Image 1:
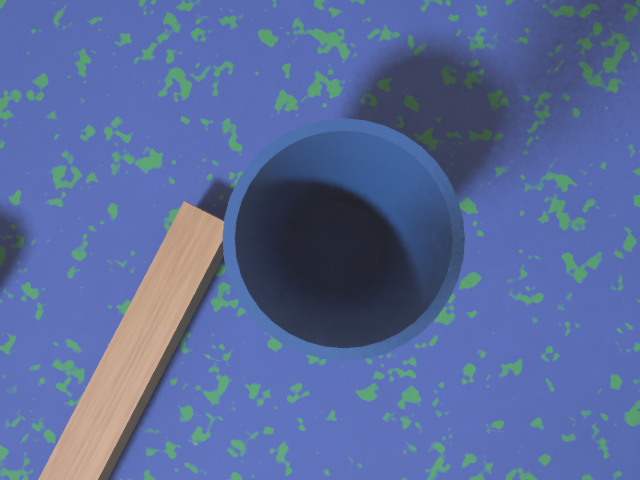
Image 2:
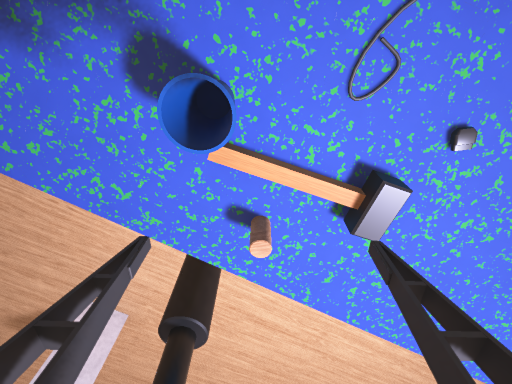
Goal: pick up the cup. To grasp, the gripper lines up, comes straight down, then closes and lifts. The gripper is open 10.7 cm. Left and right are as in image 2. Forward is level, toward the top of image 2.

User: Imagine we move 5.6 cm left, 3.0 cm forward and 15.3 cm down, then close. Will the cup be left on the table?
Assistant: No

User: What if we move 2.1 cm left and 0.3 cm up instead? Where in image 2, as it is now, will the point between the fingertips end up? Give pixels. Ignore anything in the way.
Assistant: [216, 247]

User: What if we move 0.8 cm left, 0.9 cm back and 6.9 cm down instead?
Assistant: [249, 195]

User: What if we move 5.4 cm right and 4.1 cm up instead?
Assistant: [412, 317]
